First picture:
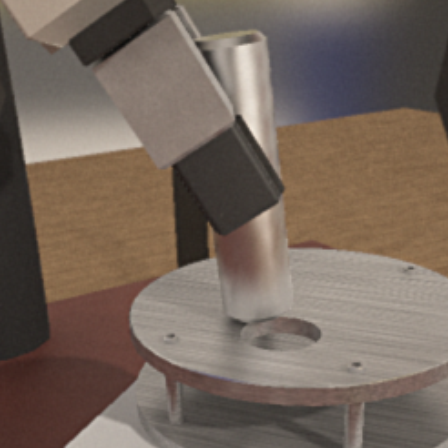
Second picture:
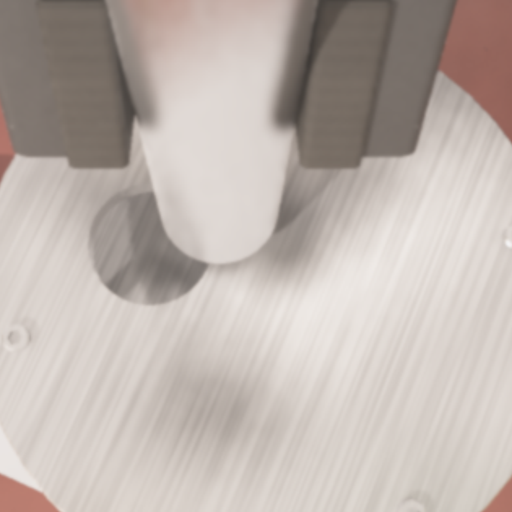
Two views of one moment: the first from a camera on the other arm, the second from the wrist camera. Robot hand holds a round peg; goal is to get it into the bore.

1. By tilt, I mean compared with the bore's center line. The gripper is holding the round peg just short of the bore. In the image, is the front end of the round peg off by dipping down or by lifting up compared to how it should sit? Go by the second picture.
down
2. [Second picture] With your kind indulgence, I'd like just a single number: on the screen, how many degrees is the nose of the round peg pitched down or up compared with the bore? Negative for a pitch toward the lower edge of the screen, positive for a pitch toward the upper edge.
-6°
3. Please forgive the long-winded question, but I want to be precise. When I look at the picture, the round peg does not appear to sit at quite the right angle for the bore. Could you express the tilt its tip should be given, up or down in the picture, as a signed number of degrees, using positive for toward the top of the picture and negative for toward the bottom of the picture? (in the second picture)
+6°
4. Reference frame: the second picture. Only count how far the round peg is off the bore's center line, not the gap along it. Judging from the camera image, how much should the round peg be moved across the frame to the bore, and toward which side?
12.9 mm toward the left
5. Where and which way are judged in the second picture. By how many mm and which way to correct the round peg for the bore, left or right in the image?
12.9 mm left
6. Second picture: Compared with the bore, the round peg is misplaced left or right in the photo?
Right
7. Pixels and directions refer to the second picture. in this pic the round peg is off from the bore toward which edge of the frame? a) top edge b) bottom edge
a
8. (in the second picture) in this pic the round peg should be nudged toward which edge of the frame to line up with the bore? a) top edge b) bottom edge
b
